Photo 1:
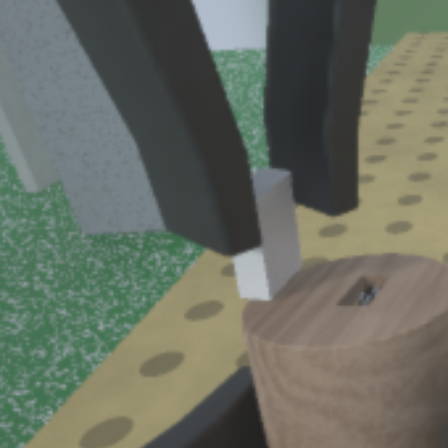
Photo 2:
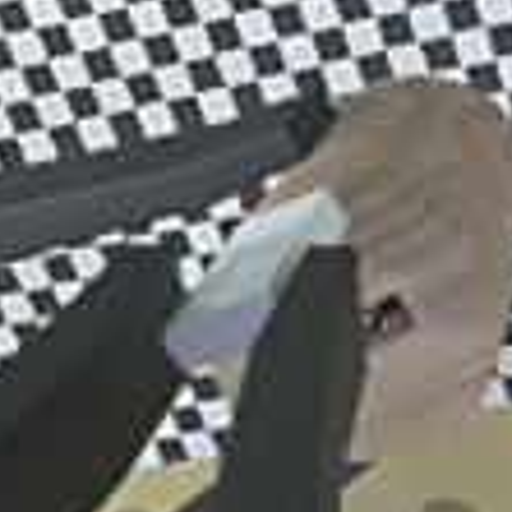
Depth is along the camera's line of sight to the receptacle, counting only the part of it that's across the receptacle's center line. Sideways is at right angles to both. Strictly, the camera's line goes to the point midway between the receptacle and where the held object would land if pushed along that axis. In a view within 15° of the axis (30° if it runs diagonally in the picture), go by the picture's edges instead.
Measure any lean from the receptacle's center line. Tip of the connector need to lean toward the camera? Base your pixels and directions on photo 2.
No
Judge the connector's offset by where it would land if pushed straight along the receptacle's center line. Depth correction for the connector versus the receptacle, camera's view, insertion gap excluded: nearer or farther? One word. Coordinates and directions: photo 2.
farther
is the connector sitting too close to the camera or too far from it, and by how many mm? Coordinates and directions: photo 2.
too close to the camera, 12.4 mm
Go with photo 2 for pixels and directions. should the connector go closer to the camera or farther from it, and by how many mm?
farther from the camera, 12.4 mm
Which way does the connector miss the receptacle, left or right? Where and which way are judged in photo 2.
left
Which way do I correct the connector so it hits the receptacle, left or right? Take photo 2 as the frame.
right
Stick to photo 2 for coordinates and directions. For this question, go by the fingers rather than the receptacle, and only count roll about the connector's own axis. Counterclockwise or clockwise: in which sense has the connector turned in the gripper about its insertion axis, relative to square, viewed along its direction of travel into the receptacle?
Counterclockwise
